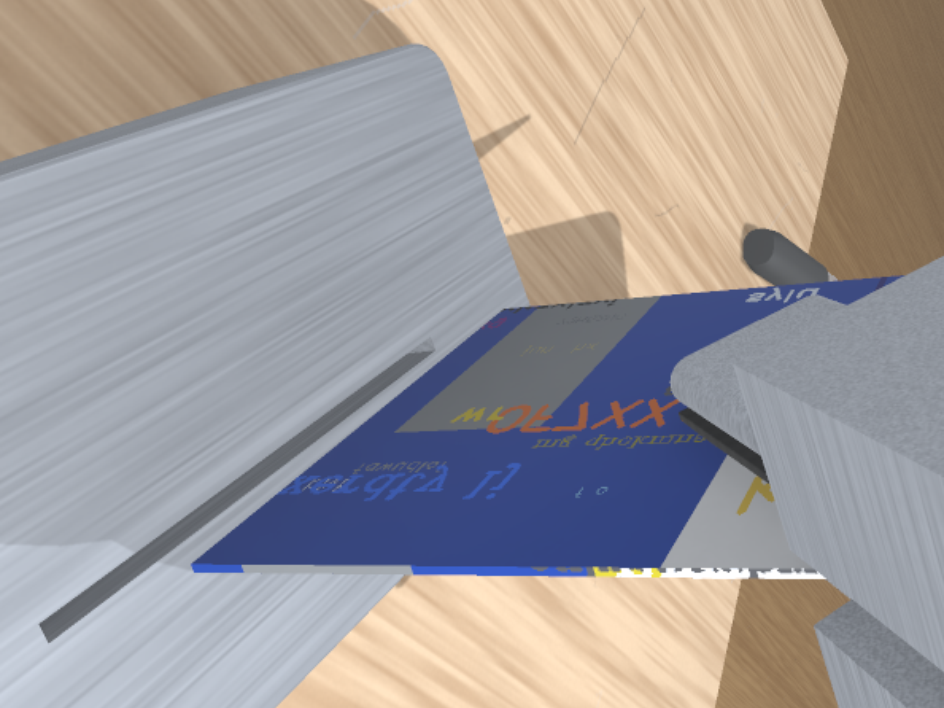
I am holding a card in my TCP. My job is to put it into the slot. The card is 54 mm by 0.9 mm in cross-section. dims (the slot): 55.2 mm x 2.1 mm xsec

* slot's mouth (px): (279,457)
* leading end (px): (379,413)
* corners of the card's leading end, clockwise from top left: (201,554), (497,313), (499,319), (204,562)
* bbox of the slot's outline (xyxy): [41, 337, 434, 641]
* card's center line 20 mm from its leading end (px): (525,406)
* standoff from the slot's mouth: 9.0 mm

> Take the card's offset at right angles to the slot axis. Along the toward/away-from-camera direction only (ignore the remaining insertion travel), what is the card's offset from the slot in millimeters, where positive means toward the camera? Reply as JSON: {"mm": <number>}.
{"mm": -5.8}

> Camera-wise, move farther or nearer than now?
Nearer

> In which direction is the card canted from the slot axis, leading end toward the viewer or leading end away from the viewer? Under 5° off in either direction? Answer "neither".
neither

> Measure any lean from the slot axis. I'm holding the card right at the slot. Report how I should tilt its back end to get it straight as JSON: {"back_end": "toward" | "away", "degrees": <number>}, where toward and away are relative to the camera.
{"back_end": "toward", "degrees": 4}

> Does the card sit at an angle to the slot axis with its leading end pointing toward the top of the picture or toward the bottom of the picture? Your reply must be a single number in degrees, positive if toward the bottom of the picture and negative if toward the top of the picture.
-2

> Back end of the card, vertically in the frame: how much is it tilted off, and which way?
2°, down
